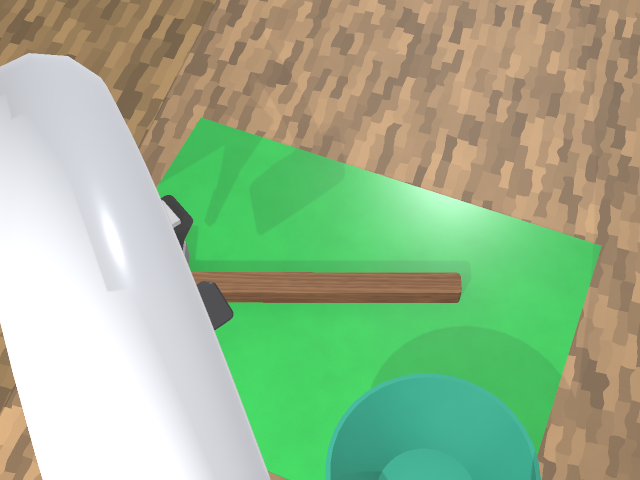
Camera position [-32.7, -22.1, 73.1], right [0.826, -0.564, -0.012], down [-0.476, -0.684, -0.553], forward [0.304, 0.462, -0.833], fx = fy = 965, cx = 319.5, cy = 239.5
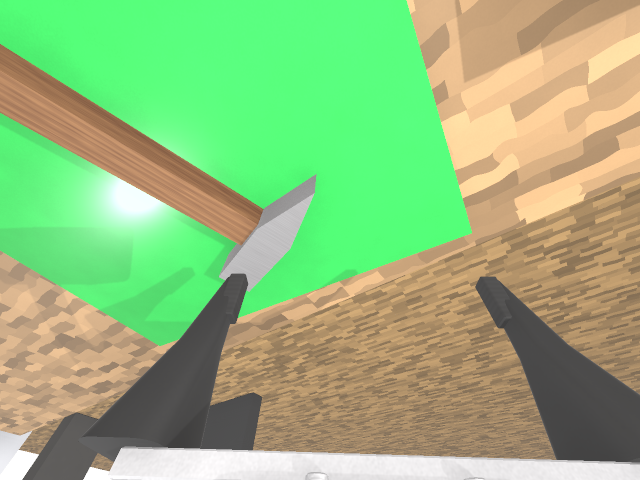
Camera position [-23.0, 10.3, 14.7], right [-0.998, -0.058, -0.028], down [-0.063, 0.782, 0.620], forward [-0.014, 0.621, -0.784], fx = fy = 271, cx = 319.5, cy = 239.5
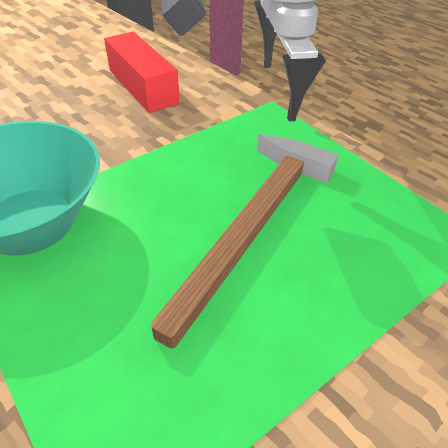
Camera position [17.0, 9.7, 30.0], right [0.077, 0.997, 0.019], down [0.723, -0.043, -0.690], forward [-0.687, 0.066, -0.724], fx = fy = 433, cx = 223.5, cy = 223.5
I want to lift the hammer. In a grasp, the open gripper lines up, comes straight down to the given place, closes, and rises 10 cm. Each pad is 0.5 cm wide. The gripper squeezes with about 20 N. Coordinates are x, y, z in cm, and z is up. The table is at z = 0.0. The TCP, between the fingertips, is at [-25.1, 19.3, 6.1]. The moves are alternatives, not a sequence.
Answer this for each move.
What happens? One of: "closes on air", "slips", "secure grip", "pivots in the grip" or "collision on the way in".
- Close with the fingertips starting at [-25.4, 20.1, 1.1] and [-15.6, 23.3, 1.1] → secure grip
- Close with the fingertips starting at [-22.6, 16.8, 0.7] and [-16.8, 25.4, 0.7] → secure grip
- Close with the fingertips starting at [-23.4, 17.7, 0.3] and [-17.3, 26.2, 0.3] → slips
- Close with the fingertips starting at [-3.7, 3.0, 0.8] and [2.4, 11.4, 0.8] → pivots in the grip
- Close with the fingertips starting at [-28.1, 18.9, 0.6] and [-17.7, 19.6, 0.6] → collision on the way in
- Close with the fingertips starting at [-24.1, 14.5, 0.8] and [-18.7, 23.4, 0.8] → collision on the way in
